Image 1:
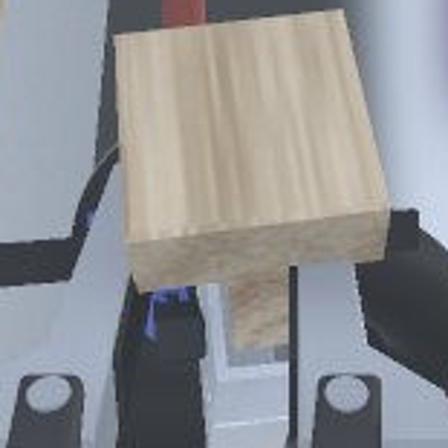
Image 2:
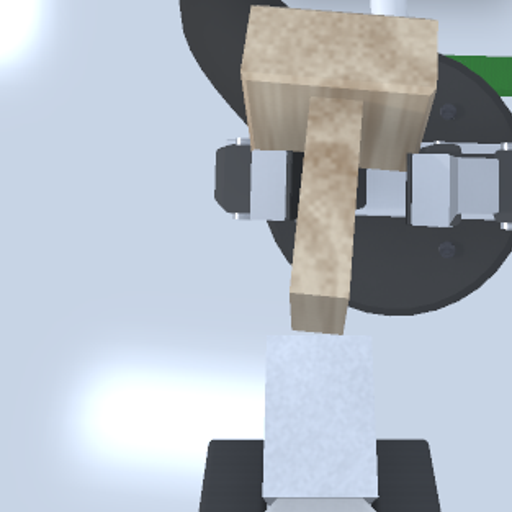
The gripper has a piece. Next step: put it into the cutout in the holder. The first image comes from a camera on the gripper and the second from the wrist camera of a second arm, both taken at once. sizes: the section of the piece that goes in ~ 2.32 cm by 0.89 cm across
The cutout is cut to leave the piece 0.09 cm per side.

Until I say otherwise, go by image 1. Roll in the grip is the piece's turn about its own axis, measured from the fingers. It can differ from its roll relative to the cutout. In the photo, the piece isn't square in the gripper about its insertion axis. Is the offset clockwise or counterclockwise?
Counterclockwise

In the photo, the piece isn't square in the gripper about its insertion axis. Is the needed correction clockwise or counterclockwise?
Clockwise

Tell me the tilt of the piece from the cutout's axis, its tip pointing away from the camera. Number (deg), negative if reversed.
+1

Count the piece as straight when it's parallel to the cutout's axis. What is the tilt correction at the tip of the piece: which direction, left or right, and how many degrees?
Left, 5°

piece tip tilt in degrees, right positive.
5

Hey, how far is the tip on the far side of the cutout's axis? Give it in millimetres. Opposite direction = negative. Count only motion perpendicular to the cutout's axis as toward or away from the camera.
-0.7

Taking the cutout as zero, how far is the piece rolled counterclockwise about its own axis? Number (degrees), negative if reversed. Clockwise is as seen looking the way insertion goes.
0
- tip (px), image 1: (253, 280)
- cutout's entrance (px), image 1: (250, 293)
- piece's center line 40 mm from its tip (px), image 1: (245, 149)
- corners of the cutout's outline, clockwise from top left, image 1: (212, 231), (271, 226), (291, 361), (227, 368)
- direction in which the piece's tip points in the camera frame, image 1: [0.00, 0.66, 0.75]
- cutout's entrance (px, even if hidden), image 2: (317, 358)
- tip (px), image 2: (318, 315)
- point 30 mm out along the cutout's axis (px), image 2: (316, 181)
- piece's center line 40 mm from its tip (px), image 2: (337, 100)
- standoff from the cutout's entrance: 6.8 mm
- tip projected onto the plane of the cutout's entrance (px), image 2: (318, 359)
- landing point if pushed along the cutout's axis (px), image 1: (250, 298)
